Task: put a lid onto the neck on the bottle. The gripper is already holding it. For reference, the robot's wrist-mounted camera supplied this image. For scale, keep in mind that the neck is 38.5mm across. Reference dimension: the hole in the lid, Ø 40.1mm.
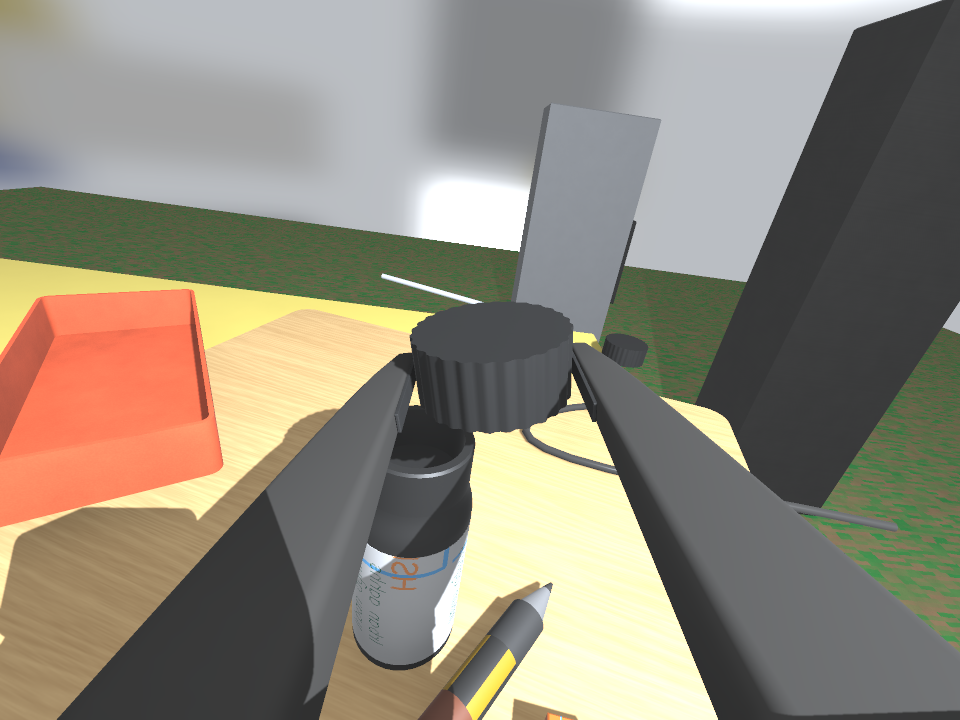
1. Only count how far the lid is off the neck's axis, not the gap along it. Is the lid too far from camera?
No
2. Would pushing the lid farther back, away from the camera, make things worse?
No
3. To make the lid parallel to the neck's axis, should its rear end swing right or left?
Right
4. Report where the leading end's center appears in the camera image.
(494, 388)
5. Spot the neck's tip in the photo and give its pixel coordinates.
(418, 435)
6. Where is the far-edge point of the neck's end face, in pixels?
(425, 405)
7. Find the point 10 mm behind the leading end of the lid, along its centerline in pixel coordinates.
(492, 358)
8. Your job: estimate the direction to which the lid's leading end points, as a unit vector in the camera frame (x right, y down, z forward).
[0.07, 0.90, 0.44]
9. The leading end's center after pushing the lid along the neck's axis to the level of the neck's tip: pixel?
(483, 451)
